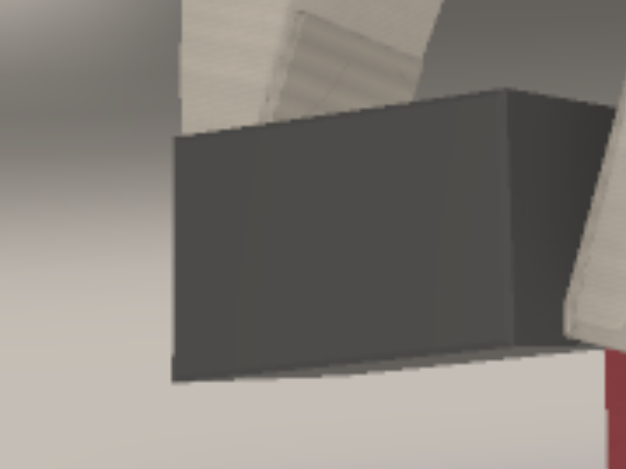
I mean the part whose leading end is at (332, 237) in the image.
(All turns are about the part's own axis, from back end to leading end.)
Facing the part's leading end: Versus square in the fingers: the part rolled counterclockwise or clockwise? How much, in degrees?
Counterclockwise, 16 deg

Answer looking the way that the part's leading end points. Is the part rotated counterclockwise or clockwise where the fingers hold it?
Clockwise

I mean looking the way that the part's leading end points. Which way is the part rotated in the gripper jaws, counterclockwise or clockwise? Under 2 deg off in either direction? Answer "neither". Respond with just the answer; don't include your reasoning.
Clockwise

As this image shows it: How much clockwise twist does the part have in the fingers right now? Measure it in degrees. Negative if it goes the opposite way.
-16
